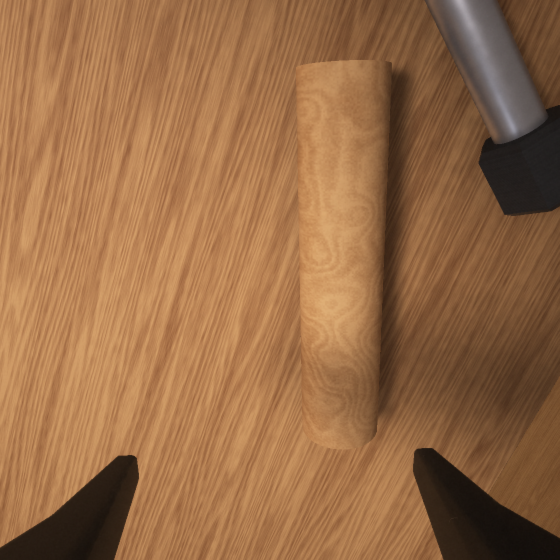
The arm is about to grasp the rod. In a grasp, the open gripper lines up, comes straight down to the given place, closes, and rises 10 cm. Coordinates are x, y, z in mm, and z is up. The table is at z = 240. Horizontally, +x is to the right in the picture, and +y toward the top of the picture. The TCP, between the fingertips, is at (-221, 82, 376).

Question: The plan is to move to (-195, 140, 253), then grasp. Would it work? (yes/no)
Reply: yes

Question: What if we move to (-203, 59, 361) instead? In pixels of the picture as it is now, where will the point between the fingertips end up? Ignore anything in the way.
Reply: (330, 491)

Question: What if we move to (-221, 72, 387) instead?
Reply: (277, 524)

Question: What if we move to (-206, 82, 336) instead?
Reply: (317, 388)

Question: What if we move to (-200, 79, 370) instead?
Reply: (349, 457)

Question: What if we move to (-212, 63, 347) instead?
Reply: (301, 452)

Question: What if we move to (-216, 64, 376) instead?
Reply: (293, 512)

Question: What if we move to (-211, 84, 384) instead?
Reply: (313, 478)

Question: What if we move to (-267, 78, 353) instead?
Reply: (135, 426)
